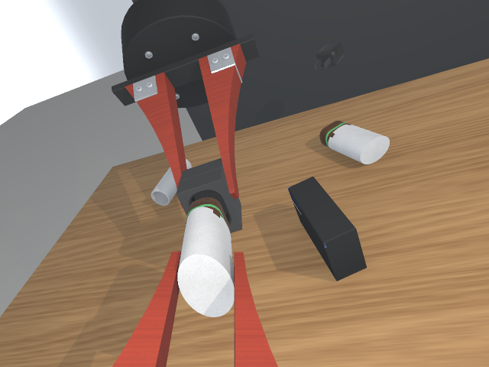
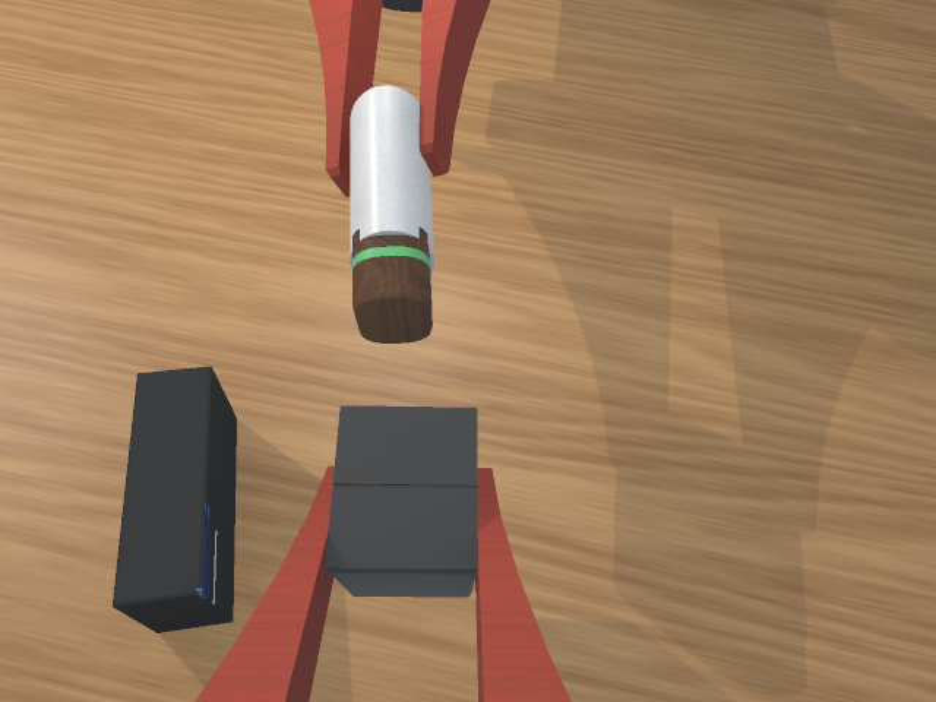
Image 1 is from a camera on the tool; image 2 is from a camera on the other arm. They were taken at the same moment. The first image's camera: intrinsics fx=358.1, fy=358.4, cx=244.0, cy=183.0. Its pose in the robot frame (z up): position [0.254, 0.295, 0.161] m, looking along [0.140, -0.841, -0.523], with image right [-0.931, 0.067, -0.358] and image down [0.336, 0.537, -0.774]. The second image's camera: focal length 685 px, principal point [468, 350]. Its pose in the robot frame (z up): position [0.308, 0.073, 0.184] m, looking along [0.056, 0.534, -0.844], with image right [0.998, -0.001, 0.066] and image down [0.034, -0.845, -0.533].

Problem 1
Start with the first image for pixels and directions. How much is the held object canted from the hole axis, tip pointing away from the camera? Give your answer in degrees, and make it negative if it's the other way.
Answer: 6
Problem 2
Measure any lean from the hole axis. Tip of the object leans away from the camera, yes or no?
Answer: Yes
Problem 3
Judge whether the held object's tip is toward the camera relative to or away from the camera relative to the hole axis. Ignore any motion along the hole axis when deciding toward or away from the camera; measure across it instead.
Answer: Toward
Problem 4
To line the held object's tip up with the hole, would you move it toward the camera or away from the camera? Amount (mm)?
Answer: Away, 9.8 mm
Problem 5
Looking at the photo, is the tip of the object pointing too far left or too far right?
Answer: It's pointing too far left.
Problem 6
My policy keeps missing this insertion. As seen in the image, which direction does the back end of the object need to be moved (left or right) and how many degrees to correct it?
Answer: Left, 2 degrees
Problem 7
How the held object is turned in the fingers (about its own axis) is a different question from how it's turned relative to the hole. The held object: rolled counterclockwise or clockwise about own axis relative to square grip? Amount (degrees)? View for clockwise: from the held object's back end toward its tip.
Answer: Counterclockwise, 21°
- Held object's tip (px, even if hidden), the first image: [209, 219]
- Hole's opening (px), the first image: [210, 212]
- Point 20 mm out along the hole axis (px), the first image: [207, 233]
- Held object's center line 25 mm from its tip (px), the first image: [208, 246]
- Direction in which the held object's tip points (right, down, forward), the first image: [-0.07, -0.36, 0.93]
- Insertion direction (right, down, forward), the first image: [-0.03, -0.45, 0.89]
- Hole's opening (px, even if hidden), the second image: [413, 435]
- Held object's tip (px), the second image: [394, 322]
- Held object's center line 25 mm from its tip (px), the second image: [391, 222]
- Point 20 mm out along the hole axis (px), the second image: [416, 351]
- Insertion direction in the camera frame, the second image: [-0.01, 0.90, -0.44]
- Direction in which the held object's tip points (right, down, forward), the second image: [0.06, 0.93, -0.37]
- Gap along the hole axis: 22.5 mm
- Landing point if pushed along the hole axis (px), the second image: [388, 421]
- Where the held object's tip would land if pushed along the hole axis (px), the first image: [211, 197]
